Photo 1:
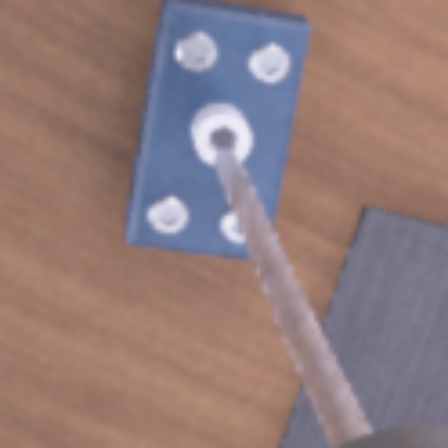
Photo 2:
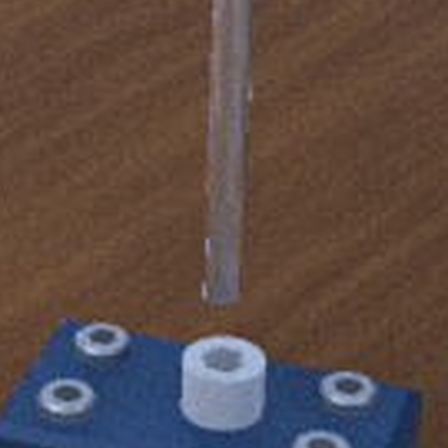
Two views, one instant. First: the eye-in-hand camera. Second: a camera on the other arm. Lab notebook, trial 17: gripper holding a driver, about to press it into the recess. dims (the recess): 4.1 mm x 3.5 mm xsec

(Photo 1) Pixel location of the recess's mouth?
(223, 140)
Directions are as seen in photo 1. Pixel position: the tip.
(226, 159)
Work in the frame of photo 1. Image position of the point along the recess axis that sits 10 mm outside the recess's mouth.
(233, 165)
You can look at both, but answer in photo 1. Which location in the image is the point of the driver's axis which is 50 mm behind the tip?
(305, 341)
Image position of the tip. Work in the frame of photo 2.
(221, 297)
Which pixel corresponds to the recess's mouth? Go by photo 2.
(224, 359)
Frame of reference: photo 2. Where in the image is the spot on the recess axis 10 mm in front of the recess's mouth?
(229, 256)
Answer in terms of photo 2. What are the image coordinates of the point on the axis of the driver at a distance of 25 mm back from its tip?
(232, 26)
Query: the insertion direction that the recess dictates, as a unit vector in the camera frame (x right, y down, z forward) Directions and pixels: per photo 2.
[-0.02, 0.89, 0.46]
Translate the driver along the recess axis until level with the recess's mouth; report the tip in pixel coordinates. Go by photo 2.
(218, 356)
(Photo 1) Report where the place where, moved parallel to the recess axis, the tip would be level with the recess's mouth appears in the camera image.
(220, 144)
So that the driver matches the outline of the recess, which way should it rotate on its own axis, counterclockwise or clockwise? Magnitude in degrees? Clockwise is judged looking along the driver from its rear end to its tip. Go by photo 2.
Can't tell exactly from this view: probably between 5° clockwise and 29° counterclockwise. A closer look or another angle would help.
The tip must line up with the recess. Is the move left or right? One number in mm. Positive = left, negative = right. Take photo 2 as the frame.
-1
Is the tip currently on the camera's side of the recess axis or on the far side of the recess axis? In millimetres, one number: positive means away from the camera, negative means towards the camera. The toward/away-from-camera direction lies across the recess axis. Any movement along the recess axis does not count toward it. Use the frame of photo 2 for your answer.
0
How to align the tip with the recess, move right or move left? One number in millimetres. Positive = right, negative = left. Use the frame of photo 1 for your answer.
1
